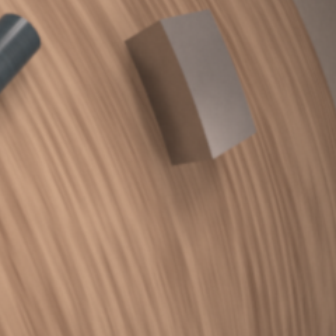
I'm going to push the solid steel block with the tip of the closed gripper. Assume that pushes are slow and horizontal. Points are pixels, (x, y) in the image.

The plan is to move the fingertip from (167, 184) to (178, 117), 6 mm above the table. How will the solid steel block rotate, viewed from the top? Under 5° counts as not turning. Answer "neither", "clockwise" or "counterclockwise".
counterclockwise
